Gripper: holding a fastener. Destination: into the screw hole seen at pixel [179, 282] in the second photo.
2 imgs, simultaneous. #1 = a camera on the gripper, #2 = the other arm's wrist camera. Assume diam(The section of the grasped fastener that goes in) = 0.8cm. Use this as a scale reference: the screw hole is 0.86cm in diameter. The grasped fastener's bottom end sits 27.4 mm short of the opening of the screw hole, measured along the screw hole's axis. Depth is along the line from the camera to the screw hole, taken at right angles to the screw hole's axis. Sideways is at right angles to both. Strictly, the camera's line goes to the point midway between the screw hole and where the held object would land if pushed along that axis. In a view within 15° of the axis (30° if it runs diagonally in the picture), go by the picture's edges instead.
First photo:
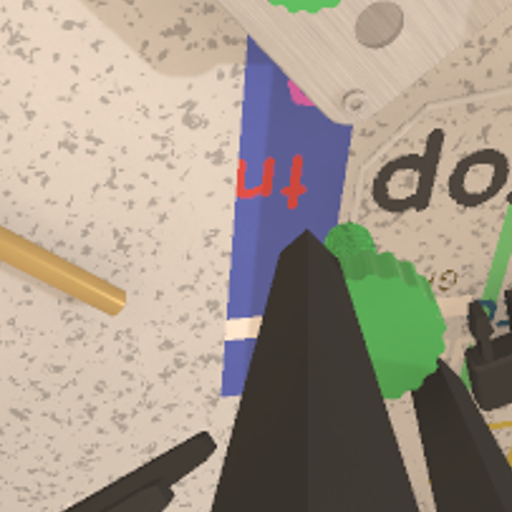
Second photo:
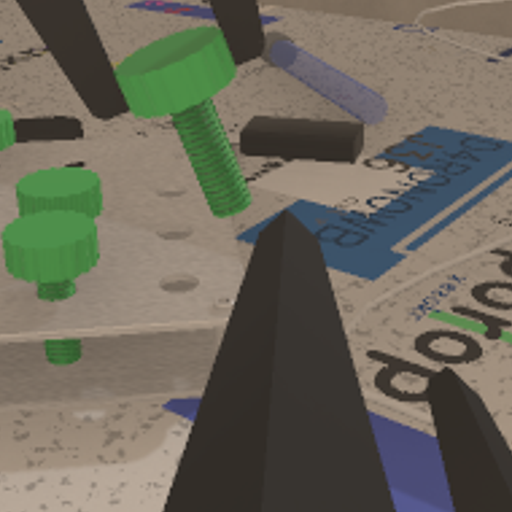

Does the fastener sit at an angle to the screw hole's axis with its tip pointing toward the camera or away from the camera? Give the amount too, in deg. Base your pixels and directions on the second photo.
1° away

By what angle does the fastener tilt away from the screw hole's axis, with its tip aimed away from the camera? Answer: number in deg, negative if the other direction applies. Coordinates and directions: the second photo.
1

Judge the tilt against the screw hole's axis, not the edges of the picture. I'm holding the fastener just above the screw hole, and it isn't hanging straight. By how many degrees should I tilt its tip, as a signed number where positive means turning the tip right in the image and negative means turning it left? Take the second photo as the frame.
-19°

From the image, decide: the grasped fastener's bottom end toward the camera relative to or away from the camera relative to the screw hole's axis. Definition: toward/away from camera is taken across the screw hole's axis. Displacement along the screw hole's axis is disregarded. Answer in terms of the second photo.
Toward

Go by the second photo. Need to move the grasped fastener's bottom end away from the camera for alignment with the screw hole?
Yes

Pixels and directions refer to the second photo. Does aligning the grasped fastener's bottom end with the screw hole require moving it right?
No

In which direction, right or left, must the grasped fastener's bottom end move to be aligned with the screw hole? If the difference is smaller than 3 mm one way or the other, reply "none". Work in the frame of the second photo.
Left
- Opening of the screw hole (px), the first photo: (379, 25)
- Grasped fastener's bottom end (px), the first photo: (348, 244)
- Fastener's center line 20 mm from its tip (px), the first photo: (362, 303)
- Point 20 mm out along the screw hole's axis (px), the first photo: (422, 83)
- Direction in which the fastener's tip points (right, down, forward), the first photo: [0.00, -0.41, 0.91]
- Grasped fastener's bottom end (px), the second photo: (232, 206)
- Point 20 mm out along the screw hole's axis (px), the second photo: (173, 196)
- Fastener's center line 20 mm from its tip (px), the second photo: (190, 107)
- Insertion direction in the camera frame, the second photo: [0.03, 0.90, 0.43]
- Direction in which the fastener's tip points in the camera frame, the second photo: [0.35, 0.83, 0.44]
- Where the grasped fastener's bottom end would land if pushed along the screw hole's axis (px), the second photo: (236, 338)
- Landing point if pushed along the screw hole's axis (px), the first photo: (302, 151)

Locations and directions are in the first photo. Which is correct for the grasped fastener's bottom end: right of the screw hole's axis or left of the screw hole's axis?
Left

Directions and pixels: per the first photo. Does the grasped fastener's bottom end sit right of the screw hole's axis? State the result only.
No
